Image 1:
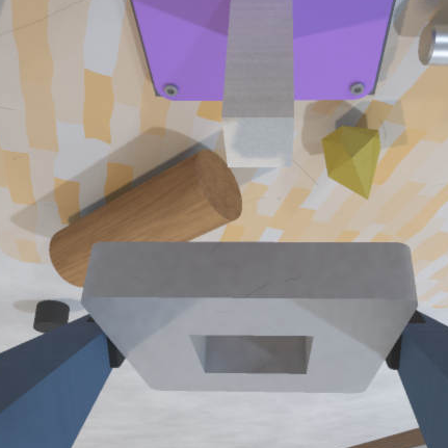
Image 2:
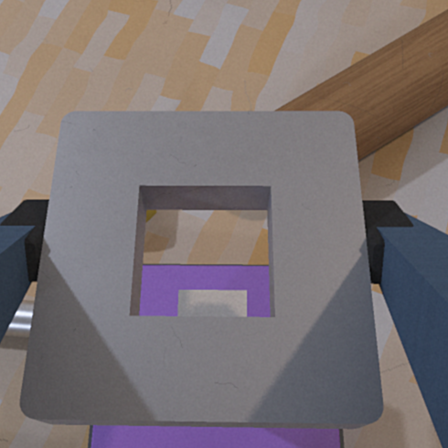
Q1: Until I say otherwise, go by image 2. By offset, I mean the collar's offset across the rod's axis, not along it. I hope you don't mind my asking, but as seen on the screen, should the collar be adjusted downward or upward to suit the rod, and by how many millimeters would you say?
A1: Upward, 1.0 mm
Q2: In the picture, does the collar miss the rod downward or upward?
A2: It misses downward in the picture.
